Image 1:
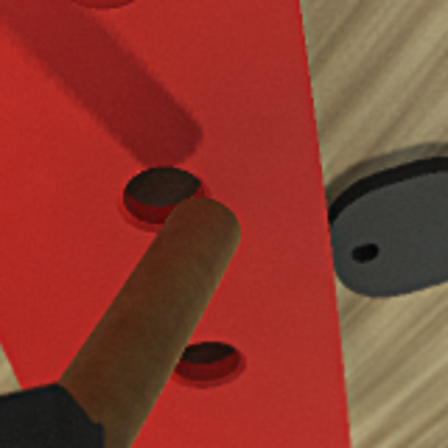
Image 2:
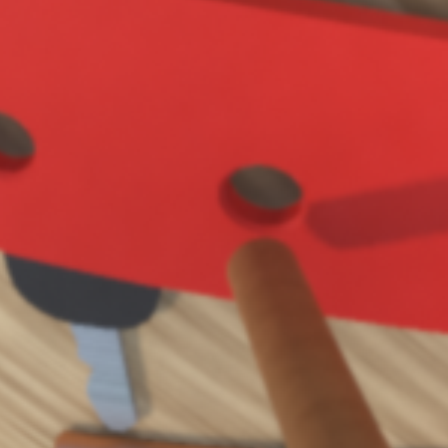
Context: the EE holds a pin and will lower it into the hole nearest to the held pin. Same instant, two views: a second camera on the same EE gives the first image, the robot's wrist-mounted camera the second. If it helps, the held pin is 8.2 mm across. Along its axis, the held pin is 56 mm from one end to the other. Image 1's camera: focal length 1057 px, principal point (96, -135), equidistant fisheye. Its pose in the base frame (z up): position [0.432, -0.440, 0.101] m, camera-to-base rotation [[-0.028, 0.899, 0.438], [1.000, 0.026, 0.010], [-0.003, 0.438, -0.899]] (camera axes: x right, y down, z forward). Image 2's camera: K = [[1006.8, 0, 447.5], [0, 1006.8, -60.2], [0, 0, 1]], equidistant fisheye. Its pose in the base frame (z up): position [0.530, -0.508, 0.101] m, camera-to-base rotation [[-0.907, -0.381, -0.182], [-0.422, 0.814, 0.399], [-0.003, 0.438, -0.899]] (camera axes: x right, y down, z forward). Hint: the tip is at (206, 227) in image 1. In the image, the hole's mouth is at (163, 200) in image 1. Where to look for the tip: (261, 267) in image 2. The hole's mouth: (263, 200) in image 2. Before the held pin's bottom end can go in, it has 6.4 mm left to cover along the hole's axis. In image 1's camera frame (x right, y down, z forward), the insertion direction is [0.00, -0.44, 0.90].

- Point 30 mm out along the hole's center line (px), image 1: (178, 417)
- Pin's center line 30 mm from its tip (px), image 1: (105, 395)
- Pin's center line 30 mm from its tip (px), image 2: (326, 422)
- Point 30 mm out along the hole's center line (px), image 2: (218, 404)
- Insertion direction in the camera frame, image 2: [0.00, -0.44, 0.90]
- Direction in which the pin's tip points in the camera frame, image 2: [-0.35, -0.17, 0.92]
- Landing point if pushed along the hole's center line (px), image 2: (269, 229)
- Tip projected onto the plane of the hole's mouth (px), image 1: (201, 187)
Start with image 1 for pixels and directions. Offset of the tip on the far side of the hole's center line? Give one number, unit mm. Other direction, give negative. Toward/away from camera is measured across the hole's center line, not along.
-1.6
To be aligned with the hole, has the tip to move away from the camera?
Yes
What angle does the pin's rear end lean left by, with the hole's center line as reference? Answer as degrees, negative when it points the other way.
+19.8
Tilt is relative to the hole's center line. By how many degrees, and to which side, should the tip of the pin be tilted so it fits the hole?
19.8° to the left
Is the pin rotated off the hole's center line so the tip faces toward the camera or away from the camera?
Away
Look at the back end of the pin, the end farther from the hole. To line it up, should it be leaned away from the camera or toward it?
Away
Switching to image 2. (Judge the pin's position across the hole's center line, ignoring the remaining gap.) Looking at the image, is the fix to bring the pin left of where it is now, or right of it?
The fix is to bring it left.
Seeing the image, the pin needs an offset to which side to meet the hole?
The left
